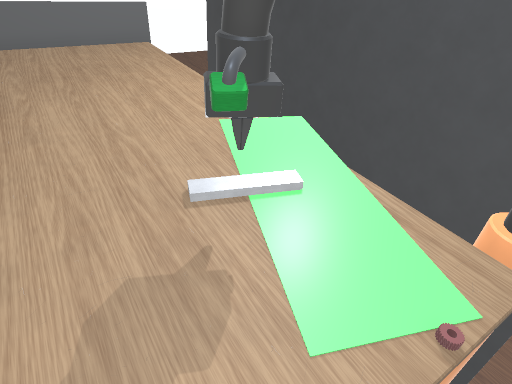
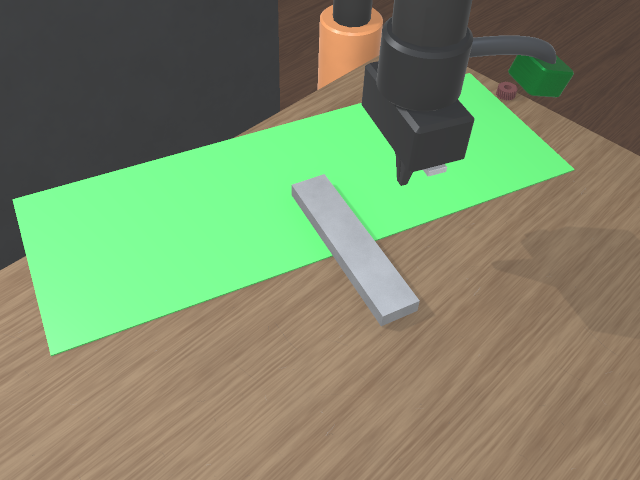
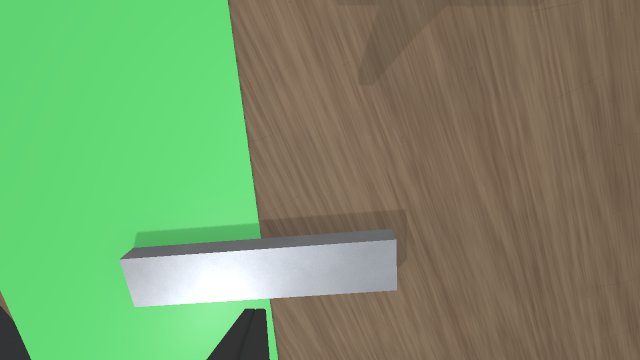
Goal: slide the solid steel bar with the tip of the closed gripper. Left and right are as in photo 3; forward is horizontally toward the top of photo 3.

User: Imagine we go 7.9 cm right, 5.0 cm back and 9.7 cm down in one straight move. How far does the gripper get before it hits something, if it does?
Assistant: About 11.2 cm
